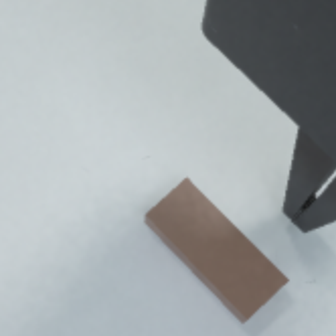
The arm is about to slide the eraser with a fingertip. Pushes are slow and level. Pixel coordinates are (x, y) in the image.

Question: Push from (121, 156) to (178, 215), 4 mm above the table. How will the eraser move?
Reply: It slides along with almost no turn.
